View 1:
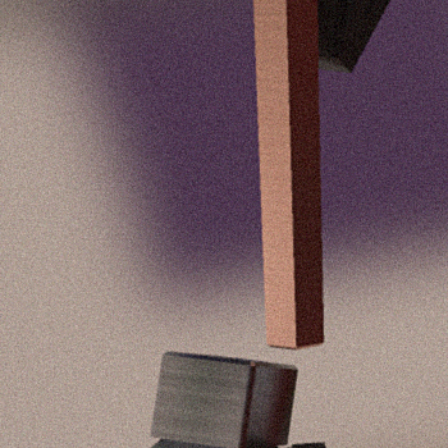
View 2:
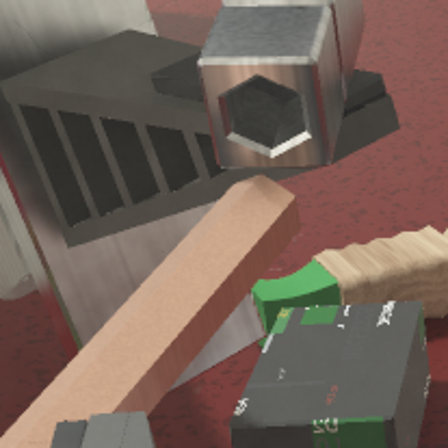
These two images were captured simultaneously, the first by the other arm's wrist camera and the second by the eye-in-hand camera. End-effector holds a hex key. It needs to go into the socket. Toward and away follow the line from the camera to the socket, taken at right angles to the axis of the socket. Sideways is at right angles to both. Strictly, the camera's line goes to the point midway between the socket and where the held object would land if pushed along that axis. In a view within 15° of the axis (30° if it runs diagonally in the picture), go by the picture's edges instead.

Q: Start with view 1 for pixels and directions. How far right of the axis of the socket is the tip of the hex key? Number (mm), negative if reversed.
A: 5.6

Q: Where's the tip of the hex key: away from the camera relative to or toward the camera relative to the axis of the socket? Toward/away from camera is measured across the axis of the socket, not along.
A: toward

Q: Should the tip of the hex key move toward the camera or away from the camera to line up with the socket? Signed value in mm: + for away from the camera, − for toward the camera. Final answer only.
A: 3.4

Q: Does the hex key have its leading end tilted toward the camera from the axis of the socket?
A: no

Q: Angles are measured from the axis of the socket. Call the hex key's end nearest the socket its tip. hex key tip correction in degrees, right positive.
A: -9

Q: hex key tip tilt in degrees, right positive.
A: 9

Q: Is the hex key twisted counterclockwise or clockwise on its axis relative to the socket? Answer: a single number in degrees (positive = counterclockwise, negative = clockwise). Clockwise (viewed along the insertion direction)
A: 0

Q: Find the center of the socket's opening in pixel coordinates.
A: (233, 358)

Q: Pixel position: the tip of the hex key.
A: (295, 342)

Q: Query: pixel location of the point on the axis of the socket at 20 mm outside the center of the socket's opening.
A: (261, 167)

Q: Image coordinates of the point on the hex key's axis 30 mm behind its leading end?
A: (286, 31)

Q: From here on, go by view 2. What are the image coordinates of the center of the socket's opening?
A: (264, 116)

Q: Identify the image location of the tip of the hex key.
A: (269, 203)

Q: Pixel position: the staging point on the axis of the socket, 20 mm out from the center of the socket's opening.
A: (212, 279)

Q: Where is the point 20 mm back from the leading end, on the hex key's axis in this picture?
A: (127, 367)

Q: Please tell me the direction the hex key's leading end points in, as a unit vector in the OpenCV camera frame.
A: [0.31, -0.57, 0.76]

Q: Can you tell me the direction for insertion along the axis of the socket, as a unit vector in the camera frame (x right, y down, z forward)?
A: [-0.01, -0.60, 0.80]

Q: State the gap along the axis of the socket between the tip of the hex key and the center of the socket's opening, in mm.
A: 2.4 mm

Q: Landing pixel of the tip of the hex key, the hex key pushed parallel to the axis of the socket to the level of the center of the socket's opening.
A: (275, 186)

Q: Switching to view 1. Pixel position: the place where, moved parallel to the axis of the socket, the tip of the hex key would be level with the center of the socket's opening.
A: (292, 365)
